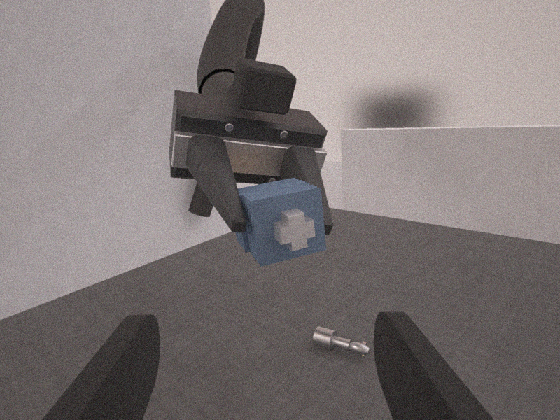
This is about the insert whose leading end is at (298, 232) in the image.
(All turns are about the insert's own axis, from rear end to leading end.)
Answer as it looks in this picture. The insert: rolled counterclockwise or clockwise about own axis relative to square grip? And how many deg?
14.7° counterclockwise
